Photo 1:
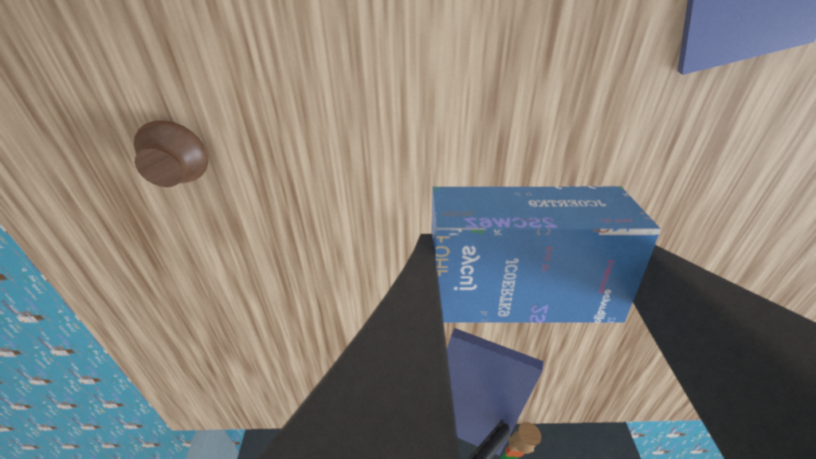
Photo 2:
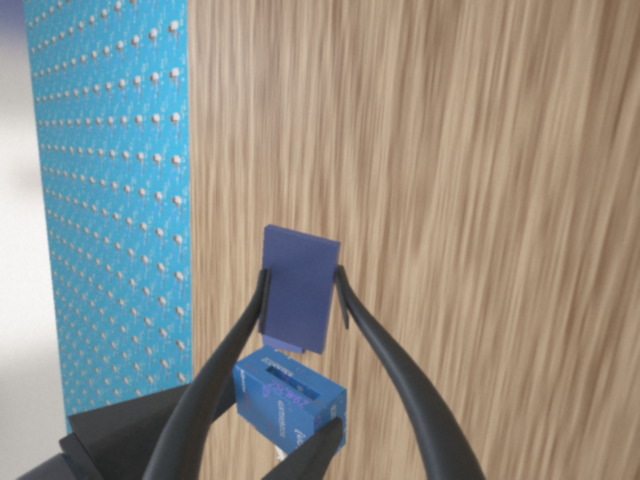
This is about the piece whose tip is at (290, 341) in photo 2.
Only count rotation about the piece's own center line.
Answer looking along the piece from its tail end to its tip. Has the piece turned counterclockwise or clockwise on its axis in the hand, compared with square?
Clockwise
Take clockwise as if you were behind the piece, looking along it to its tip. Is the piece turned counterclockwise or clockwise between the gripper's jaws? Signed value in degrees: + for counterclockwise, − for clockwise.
-25
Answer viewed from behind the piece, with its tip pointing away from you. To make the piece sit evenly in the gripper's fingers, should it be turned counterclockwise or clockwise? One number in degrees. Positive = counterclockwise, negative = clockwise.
25
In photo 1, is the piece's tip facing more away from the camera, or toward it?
Toward
